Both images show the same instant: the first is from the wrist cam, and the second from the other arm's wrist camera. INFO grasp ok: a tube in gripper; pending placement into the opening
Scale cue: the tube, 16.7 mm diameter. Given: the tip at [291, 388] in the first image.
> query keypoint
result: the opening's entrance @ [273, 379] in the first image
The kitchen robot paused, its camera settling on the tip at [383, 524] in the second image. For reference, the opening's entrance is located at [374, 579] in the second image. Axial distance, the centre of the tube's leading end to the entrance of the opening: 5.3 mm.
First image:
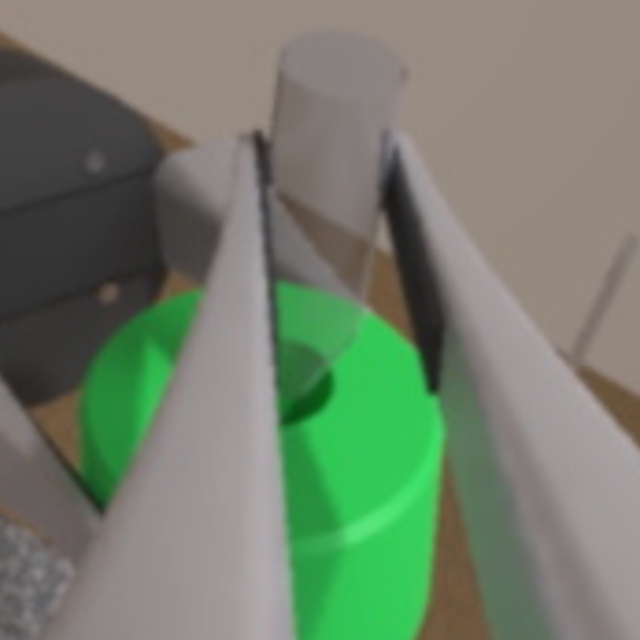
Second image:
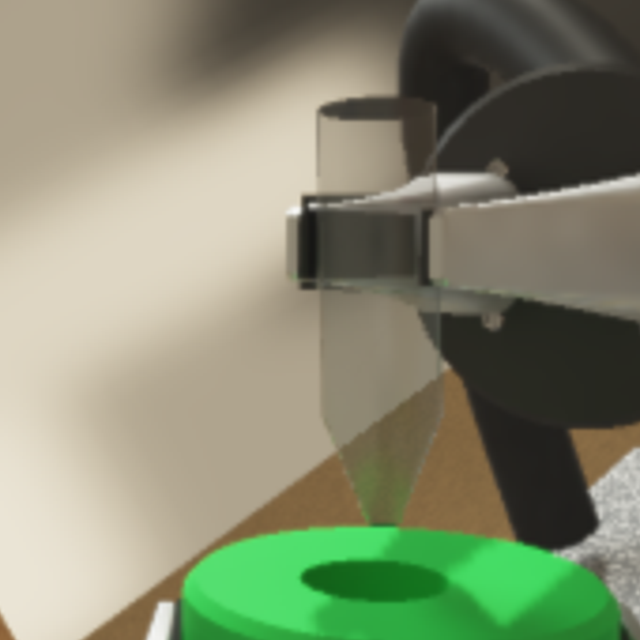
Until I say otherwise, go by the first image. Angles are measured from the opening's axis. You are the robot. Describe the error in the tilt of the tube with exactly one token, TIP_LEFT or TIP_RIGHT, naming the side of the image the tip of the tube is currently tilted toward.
TIP_LEFT
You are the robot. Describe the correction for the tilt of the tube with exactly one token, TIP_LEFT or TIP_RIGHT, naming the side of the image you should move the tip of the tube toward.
TIP_RIGHT
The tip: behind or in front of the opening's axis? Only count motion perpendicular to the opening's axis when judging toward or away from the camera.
In front
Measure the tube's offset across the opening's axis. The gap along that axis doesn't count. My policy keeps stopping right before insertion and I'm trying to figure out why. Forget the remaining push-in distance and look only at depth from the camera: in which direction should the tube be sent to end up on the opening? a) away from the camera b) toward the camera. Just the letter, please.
a
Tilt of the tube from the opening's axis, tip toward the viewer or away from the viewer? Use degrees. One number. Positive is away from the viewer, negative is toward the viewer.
4
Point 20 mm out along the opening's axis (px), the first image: [276, 273]
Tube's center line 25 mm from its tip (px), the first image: [312, 258]
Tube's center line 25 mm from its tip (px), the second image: [380, 342]
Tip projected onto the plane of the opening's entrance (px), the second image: [382, 563]
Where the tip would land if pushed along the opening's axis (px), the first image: [290, 416]
